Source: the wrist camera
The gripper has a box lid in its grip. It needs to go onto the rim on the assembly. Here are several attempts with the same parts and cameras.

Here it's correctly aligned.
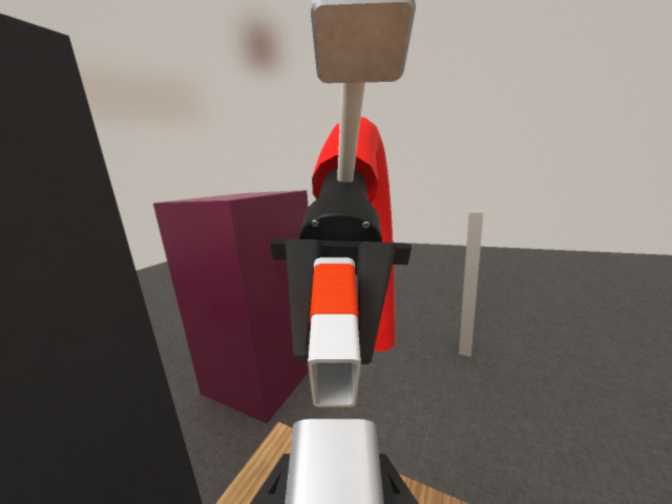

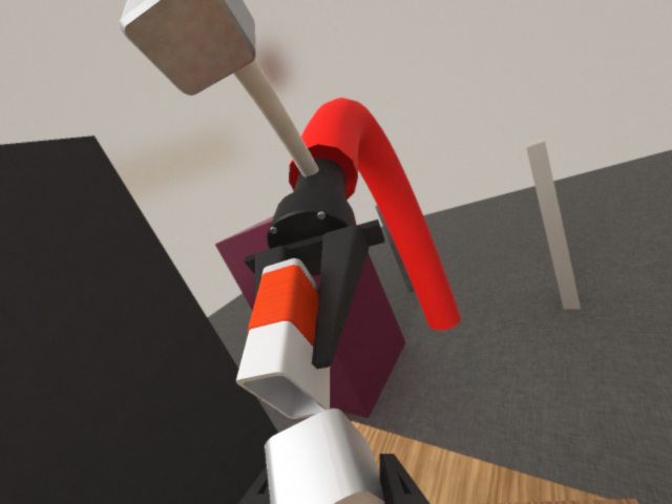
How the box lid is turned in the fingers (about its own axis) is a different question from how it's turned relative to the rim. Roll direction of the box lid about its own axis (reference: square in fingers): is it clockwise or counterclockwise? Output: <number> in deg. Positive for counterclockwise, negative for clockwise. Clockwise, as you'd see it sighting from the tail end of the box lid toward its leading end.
+19
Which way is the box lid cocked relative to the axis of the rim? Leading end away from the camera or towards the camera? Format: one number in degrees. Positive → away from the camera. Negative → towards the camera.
+7
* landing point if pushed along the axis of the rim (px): (324, 401)
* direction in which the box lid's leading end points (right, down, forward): [-0.31, -0.56, 0.77]
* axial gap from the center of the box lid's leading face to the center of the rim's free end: 15 mm

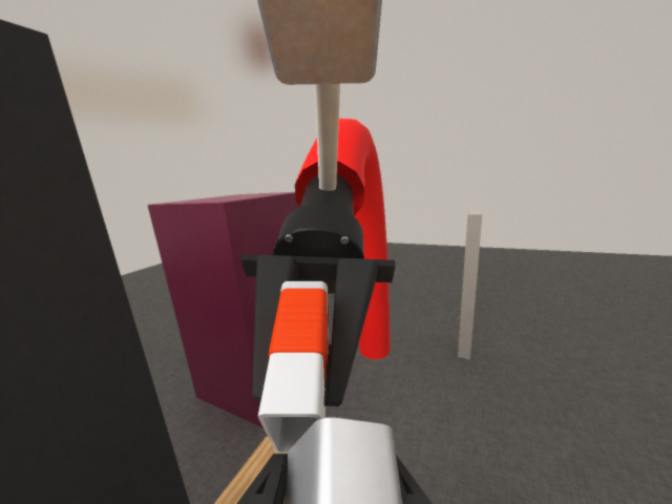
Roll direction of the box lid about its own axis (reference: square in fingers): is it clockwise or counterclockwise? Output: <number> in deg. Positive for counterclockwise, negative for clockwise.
-21
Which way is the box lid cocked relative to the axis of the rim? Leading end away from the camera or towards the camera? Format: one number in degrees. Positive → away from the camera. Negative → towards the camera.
0
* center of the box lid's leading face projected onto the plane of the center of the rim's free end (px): (332, 438)
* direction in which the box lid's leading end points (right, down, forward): [0.00, -0.64, 0.77]
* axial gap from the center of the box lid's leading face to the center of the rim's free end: 2 mm
